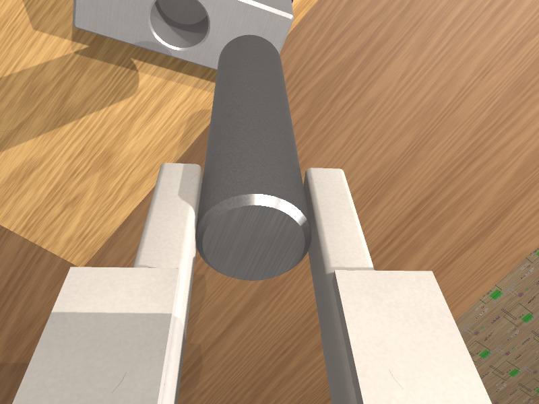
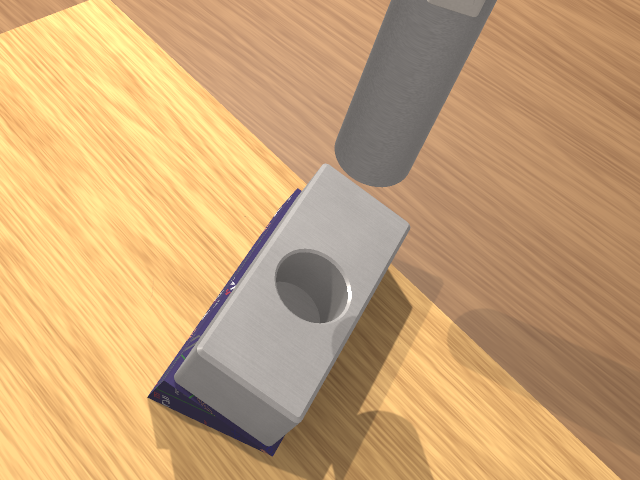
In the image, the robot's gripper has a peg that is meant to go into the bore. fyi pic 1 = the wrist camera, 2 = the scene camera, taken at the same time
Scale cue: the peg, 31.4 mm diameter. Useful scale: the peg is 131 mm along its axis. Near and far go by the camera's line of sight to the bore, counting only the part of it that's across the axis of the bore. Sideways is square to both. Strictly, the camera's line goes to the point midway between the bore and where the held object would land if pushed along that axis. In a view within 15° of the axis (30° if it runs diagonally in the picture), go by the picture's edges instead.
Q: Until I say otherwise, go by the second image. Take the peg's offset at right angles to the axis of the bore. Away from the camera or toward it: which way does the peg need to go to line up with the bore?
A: toward

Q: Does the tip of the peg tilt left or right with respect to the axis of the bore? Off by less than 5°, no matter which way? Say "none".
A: right

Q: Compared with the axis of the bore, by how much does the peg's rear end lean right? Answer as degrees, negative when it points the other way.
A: -10
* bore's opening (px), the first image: x=179, y=22
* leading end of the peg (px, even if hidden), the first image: x=250, y=65
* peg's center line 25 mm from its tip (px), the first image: x=250, y=85
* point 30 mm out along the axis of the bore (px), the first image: x=173, y=51
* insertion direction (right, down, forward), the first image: [-0.04, -0.75, 0.66]
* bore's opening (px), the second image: x=313, y=286
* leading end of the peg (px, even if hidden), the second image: x=371, y=157
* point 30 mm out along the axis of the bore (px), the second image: x=345, y=252
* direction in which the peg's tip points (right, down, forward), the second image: [-0.23, 0.53, 0.82]
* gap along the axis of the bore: 42 mm
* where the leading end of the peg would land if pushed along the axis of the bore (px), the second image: x=327, y=209
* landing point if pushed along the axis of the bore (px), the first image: x=249, y=24

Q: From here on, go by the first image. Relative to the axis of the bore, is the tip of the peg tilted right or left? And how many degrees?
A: right, 1°

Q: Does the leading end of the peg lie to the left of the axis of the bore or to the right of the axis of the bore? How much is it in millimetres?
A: right, 39 mm
